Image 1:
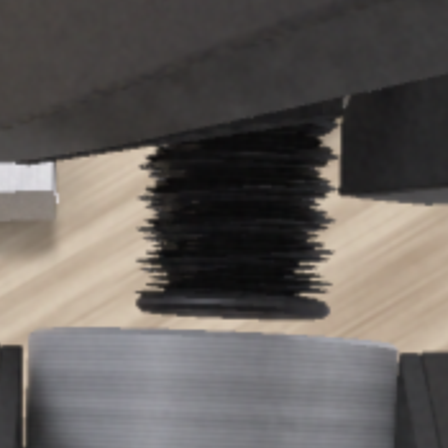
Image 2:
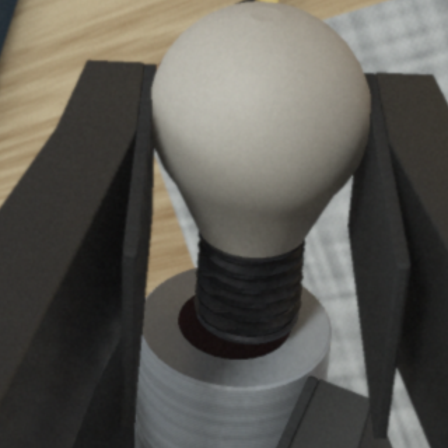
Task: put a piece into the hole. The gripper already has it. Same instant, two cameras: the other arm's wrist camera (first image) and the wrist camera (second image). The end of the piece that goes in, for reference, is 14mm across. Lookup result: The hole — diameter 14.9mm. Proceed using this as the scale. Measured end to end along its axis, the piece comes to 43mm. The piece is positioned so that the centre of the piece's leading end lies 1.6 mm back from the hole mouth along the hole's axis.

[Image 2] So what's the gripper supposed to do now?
Move the piece 0.002 m to the left. Then slide it straight in.
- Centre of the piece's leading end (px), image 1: [232, 315]
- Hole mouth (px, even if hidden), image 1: [213, 337]
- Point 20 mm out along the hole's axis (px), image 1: [225, 46]
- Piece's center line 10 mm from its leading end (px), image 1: [238, 170]
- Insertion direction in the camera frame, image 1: [-0.04, 1.00, -0.03]
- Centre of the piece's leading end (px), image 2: [247, 311]
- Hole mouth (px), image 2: [234, 321]
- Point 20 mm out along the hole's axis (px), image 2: [242, 194]
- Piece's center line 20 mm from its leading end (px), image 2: [255, 183]
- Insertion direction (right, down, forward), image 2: [-0.03, 0.88, 0.47]
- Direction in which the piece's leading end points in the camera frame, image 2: [-0.03, 0.88, 0.47]
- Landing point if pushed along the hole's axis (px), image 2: [246, 321]
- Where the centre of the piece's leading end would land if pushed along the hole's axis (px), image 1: [231, 338]

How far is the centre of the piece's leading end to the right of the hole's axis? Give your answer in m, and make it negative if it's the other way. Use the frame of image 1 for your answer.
0.001
